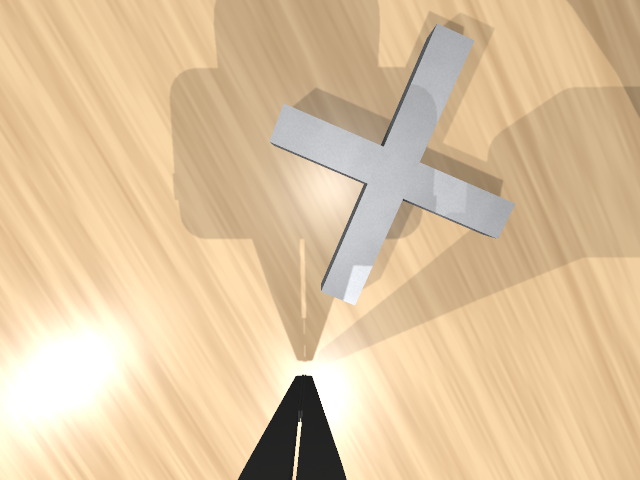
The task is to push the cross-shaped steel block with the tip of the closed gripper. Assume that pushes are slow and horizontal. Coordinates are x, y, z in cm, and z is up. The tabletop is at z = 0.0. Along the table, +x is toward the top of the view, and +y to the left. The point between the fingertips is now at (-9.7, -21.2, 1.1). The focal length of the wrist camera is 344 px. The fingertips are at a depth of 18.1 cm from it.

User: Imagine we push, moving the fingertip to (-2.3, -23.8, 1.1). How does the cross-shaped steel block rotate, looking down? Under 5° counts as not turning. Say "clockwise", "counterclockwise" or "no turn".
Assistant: no turn

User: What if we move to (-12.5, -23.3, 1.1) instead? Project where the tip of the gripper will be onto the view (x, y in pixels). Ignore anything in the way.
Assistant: (344, 429)

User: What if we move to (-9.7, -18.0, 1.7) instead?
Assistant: (240, 386)
